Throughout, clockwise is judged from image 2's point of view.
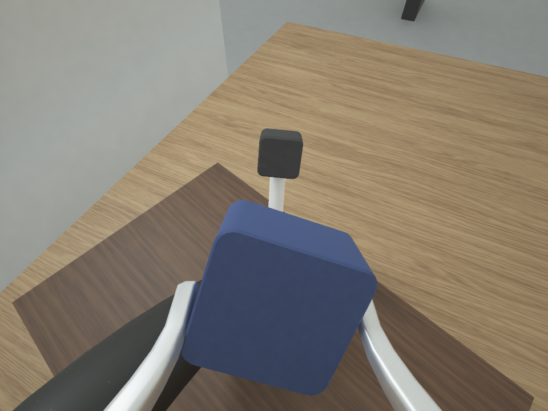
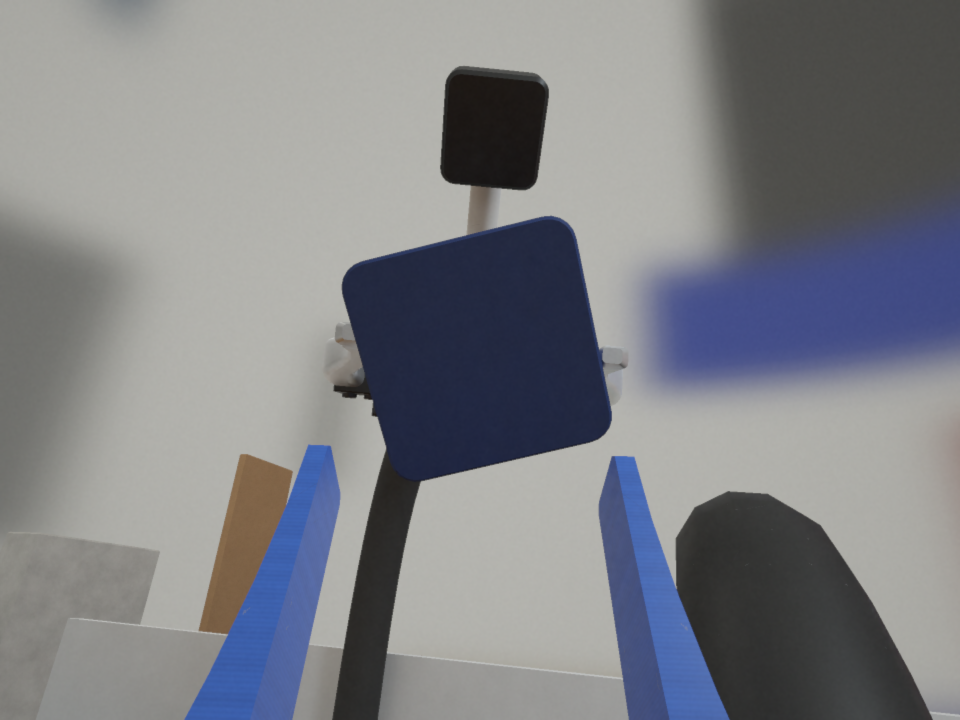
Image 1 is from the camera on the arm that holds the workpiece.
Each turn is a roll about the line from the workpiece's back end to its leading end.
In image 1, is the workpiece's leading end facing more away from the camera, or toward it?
away

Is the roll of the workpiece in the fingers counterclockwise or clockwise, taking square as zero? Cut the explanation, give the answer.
counterclockwise

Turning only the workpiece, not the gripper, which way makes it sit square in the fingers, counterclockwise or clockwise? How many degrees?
19 deg clockwise
